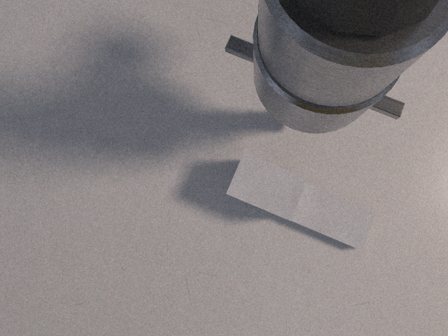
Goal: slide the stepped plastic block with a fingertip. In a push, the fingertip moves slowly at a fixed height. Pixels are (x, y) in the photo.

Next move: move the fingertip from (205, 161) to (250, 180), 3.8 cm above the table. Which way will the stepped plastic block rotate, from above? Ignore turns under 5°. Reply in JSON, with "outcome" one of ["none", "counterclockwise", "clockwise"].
{"outcome": "none"}
